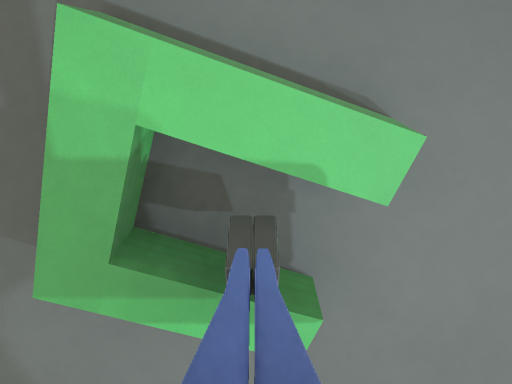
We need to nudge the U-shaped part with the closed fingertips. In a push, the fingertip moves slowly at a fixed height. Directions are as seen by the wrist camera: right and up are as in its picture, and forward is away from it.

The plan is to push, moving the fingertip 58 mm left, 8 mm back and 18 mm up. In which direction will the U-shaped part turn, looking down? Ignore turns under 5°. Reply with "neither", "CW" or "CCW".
neither

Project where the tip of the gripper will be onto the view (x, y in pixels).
(82, 178)
